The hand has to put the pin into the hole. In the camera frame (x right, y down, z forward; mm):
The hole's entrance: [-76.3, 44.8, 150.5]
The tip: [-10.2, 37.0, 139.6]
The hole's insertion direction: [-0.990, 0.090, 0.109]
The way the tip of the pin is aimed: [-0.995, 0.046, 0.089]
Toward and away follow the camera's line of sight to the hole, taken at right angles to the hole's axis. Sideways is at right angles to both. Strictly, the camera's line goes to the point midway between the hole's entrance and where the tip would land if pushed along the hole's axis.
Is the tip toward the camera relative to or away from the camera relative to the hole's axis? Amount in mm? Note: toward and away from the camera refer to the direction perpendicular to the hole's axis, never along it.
toward, 4 mm
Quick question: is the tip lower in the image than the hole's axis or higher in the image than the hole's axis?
higher
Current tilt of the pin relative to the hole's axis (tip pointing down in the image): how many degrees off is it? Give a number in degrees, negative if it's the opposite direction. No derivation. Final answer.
-2
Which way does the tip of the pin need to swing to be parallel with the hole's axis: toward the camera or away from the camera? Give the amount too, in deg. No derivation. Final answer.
away, 2 degrees
